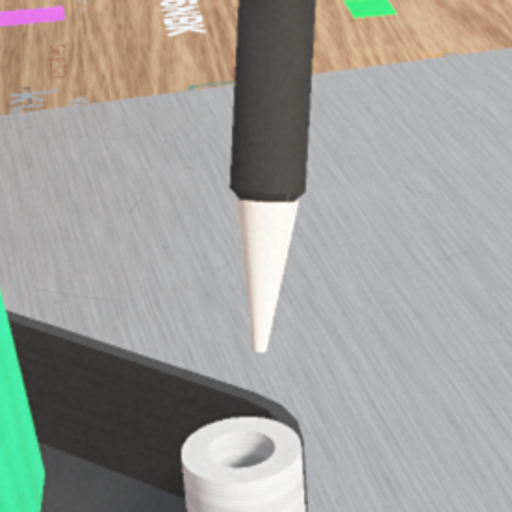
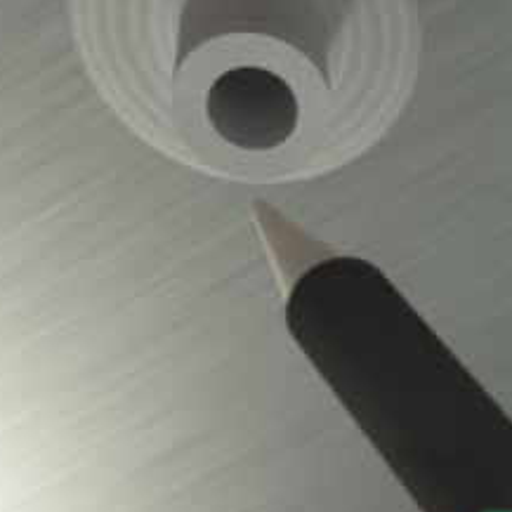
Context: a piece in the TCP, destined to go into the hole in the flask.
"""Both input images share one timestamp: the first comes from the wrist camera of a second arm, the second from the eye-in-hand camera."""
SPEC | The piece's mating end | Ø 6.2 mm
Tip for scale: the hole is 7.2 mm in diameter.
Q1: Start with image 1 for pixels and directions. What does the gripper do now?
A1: Tilt the piece's back end 7 degrees to the left and 18 degrees nearer to the camera, pivoting on its tip. Move the piece 2.7 mm to the left and 0.9 mm further from the camera. Then push it straight in.
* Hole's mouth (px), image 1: [241, 449]
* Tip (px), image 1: [259, 350]
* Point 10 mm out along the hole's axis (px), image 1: [234, 366]
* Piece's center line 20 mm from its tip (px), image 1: [269, 152]
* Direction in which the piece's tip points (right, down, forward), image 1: [-0.06, 0.99, 0.15]
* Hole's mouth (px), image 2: [252, 108]
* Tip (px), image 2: [258, 206]
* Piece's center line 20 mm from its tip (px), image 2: [359, 332]
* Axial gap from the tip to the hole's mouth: 12.1 mm
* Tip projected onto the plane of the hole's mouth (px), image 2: [257, 141]
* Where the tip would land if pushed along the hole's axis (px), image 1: [266, 451]
